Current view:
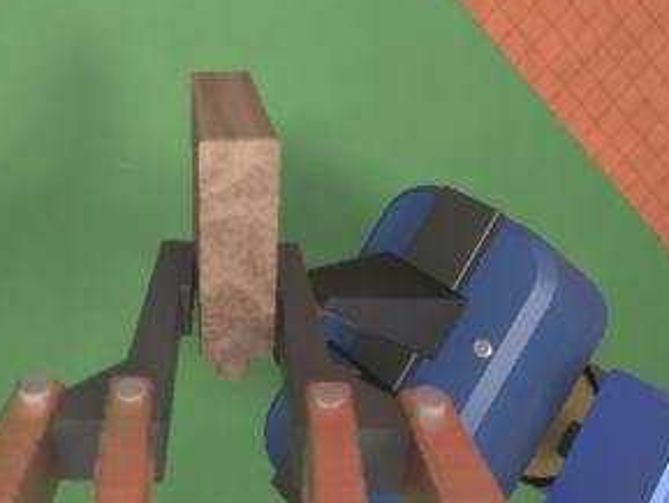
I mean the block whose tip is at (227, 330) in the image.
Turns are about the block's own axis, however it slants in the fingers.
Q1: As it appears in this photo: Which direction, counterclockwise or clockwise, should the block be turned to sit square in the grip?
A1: clockwise

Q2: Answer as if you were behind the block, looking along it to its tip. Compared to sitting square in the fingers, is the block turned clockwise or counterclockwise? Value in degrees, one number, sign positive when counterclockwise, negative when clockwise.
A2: 5

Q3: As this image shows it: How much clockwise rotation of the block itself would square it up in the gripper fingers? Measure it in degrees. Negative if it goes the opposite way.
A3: 5

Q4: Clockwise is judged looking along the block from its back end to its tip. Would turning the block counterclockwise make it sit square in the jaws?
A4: no
